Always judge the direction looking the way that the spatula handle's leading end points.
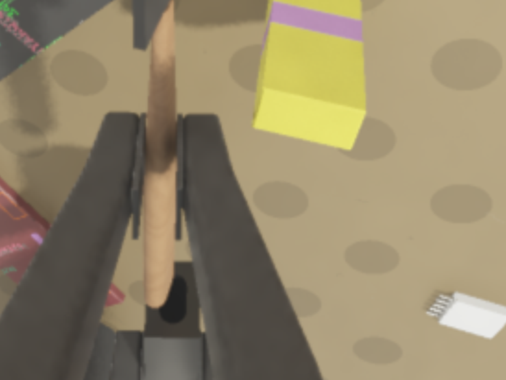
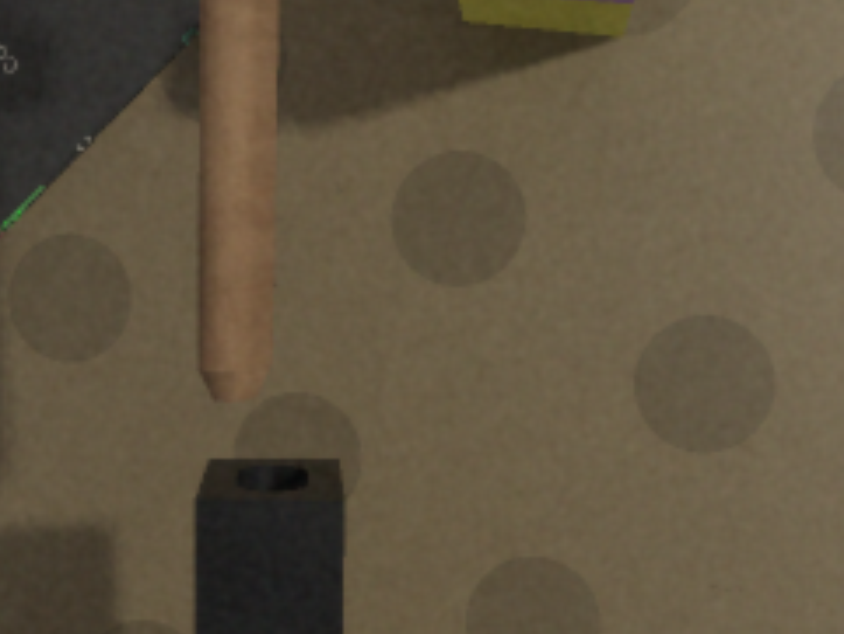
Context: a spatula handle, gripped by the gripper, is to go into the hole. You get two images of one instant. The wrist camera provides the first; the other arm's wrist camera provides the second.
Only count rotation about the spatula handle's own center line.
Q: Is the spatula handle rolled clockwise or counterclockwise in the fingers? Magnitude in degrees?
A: clockwise, 16.3 degrees
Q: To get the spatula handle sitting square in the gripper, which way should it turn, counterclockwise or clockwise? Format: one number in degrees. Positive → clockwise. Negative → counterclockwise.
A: -16.3
